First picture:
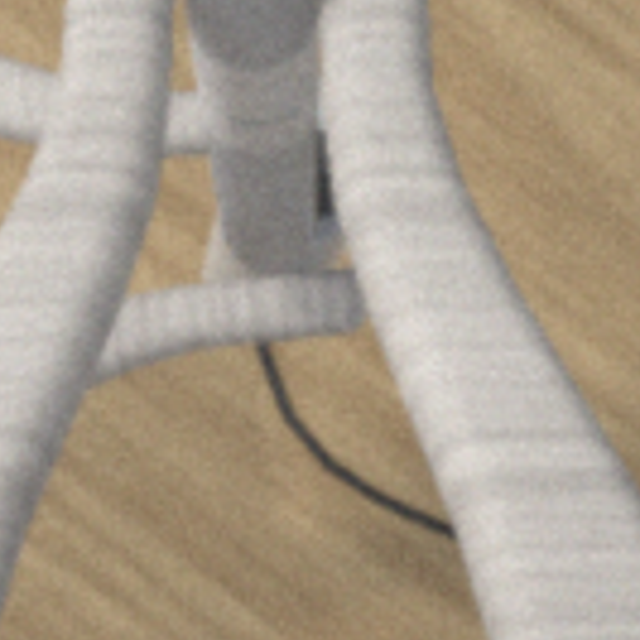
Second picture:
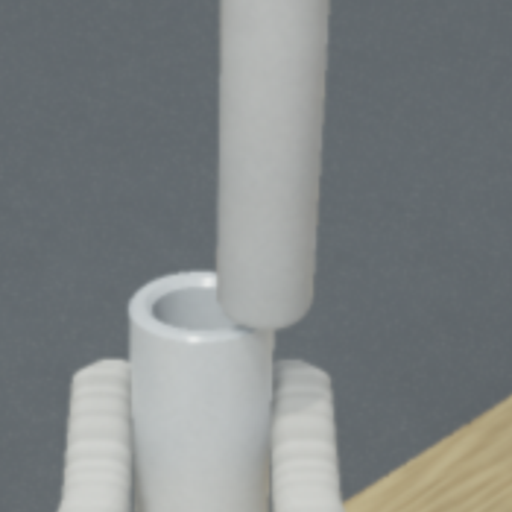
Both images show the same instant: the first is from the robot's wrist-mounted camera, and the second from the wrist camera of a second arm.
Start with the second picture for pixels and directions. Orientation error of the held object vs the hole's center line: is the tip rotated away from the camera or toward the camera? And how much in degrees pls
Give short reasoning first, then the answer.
Tip at (264,305)
20 mm back along its center line: (271,116)
If it were straight, that would be at (268,107)
The difference has a component of 7.8 px toward the camera
At about 3.84 px/mm, that's 7.8 / 3.84 = 2.0 mm
Its back end leans asin(2.0 / 20) = 6° that way, so its tip points away from the camera
Answer: 6 degrees away
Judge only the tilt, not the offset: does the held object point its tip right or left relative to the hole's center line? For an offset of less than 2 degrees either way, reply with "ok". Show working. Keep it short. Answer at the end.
Tip at (264,305)
20 mm back along its center line: (271,116)
If it were straight, that would be at (268,107)
The difference has a component of 2.6 px right
At about 11.25 px/mm, that's 2.6 / 11.25 = 0.2 mm
Its back end leans asin(0.2 / 20) = 1° that way, so its tip points left
Answer: ok
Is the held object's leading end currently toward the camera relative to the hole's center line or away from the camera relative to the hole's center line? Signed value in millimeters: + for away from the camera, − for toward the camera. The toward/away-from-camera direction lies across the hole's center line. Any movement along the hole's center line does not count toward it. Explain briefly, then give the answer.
The second picture: tip at (264,305), hole at (201,303)
The first picture: tip at (269,227), hole at (302,171)
Let g be the gap along the axis, d the offset away from the second picture's camera, and s the offset to the right in the second picture
s ≈ 6.1 mm
In the second picture it looks -0.2 mm out along the axis: 0.88 g + 0.47 d - 0.01 s = -0.2
In the first picture it looks -1.1 mm across the axis (right is positive): 0.93 d + 0.37 s = -1.1
Solving: g = 1.8 mm, d = -3.6 mm
Answer: -3.6
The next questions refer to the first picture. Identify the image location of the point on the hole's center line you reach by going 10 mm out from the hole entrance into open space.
(312,143)
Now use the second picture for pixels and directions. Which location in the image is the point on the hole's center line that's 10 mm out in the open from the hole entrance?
(201,210)
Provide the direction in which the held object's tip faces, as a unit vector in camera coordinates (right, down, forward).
[-0.01, 0.84, 0.54]
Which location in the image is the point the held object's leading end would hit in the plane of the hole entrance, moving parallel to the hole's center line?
(263,321)
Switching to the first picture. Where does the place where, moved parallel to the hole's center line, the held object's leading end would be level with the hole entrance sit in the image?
(267,232)
